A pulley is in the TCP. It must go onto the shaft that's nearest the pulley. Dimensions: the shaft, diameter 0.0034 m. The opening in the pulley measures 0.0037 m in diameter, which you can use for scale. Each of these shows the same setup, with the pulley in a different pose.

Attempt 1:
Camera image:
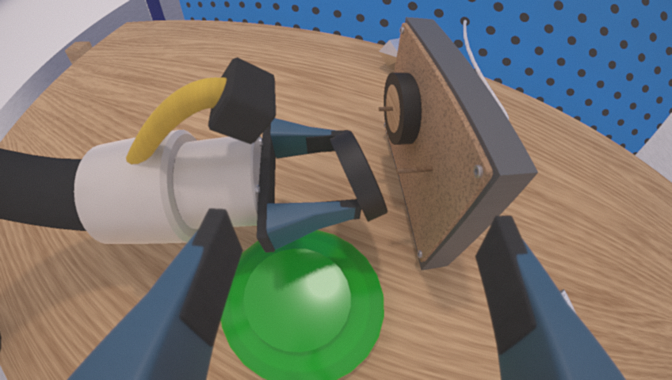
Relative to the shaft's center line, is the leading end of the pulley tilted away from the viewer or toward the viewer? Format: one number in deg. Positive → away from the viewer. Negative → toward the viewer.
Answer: -7
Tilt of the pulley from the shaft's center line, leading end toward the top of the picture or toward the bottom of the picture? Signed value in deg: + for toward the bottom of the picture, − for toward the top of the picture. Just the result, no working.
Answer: -20
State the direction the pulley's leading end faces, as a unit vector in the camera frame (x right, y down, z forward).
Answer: [0.91, -0.41, -0.07]
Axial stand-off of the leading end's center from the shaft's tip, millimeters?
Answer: 18 mm

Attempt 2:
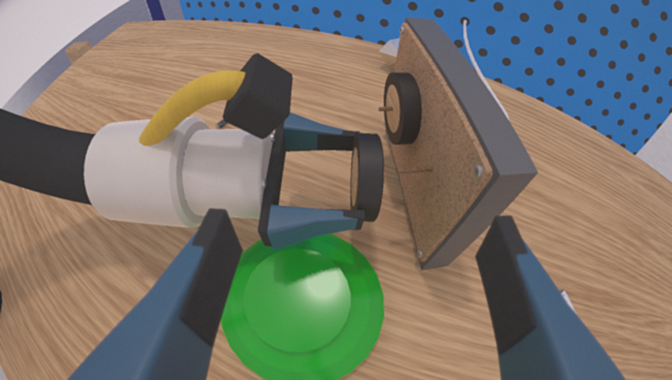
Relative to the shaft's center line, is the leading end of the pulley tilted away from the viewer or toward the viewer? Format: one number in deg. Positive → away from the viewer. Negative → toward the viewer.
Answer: -2
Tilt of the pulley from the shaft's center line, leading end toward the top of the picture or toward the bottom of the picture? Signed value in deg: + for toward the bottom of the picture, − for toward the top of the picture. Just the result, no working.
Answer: 6
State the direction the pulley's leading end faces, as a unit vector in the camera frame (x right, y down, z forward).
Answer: [1.00, 0.03, 0.04]
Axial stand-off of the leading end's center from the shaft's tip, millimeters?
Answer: 13 mm

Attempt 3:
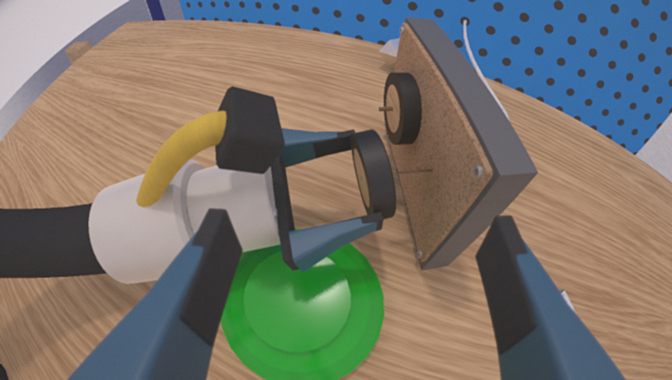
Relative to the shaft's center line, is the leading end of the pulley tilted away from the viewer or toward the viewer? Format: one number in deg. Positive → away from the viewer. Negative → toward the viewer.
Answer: -2
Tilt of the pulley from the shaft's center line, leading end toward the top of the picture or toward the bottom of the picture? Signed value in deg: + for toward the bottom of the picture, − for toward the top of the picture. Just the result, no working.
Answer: -9
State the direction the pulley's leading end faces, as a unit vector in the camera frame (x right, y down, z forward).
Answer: [0.97, -0.23, 0.03]
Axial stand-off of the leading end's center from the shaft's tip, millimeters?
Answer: 10 mm

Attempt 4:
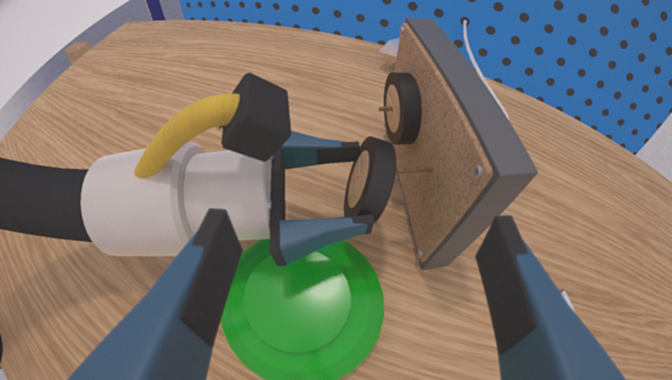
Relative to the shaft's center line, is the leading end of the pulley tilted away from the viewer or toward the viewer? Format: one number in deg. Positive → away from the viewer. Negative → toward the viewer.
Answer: 7
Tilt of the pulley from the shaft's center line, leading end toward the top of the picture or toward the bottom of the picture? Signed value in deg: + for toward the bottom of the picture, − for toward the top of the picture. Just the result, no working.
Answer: 19
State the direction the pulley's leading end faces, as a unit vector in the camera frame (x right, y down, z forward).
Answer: [0.95, 0.24, 0.19]
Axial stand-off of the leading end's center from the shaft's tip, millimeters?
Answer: 12 mm
